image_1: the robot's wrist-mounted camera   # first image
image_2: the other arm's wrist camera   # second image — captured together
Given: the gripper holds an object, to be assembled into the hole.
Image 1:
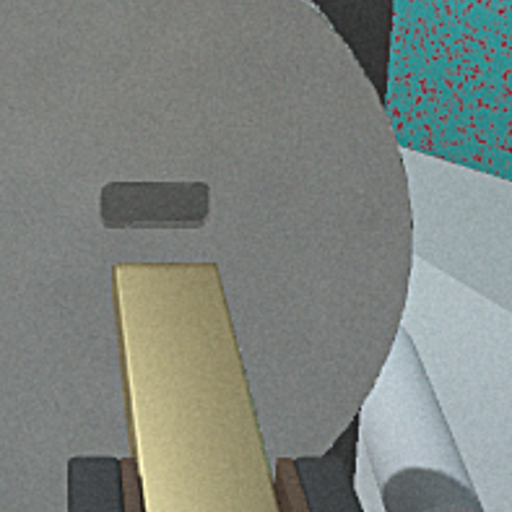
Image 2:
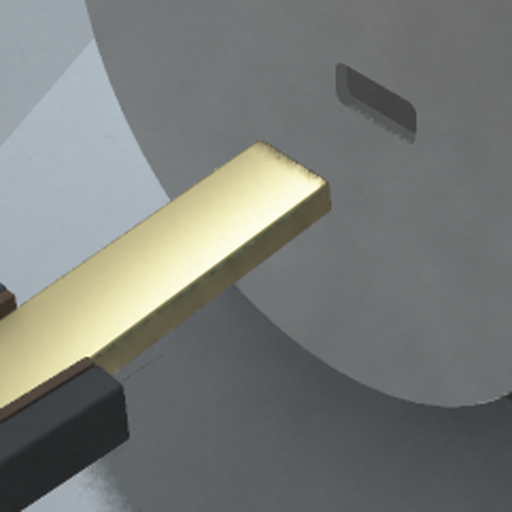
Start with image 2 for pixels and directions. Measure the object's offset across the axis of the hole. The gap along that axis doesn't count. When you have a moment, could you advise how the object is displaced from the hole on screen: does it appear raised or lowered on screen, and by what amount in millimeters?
Lowered, 3.2 mm
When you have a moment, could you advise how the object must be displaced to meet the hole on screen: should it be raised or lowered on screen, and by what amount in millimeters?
Raised, 3.2 mm
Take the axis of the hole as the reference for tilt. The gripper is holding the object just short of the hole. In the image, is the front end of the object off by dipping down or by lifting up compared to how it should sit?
up
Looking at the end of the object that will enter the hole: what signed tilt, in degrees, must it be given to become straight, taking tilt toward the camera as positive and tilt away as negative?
-2.0°
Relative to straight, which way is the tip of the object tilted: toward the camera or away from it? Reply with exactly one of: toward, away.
toward
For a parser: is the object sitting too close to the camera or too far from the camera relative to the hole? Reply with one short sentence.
It is too far from the camera.
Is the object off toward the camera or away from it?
away
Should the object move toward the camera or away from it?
toward
